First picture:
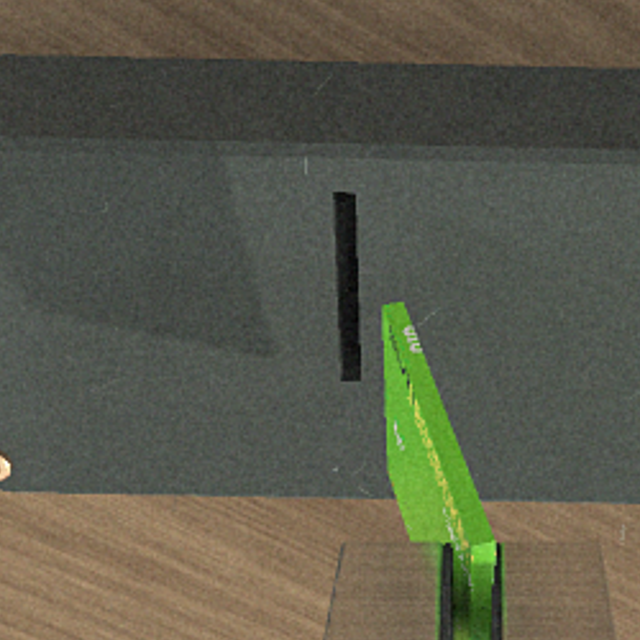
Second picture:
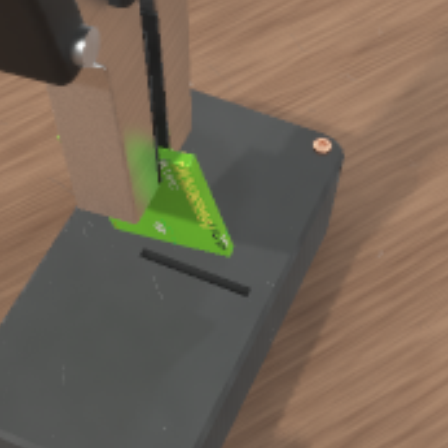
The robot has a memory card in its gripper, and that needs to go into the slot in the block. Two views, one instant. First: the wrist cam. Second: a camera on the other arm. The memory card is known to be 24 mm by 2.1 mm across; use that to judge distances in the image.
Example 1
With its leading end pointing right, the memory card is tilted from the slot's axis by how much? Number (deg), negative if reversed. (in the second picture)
15
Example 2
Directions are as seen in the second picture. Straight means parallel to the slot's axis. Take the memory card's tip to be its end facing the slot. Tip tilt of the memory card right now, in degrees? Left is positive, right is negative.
-15°
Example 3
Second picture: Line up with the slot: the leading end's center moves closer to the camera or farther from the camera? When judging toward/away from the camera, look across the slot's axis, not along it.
Farther
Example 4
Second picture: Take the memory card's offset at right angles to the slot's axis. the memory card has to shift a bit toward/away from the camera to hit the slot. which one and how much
away, 4.7 mm
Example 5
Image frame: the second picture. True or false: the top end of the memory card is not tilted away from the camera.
True
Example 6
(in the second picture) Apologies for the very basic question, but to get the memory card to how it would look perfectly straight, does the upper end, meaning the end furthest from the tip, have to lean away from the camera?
Yes
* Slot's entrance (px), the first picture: x=347, y=291
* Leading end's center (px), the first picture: x=394, y=390
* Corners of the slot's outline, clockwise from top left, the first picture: x=333, y=192, x=355, y=192, x=361, y=381, x=340, y=381
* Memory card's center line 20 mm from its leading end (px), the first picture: x=445, y=533
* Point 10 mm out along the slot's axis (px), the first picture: x=340, y=338
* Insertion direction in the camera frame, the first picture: [0.00, -0.56, 0.83]
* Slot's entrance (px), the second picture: x=194, y=272
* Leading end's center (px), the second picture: x=173, y=238
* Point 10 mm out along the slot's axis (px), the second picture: x=196, y=240
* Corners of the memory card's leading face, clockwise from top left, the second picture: x=120, y=219, x=234, y=247, x=230, y=257, x=116, y=229
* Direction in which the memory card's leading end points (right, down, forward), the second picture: [0.25, 0.28, 0.93]
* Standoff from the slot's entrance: 16.2 mm
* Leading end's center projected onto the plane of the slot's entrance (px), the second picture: x=172, y=290
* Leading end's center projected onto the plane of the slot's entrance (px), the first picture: x=402, y=309
